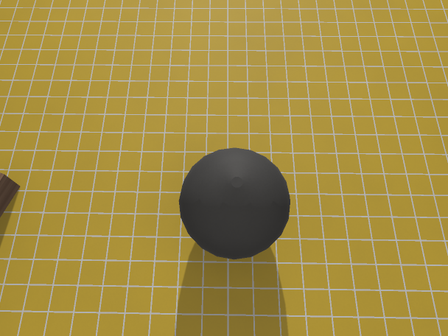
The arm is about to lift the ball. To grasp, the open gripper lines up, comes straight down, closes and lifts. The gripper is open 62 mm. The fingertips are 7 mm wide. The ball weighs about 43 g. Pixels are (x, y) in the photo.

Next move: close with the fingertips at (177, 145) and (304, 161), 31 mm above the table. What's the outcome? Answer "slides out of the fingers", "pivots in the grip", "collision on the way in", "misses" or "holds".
slides out of the fingers
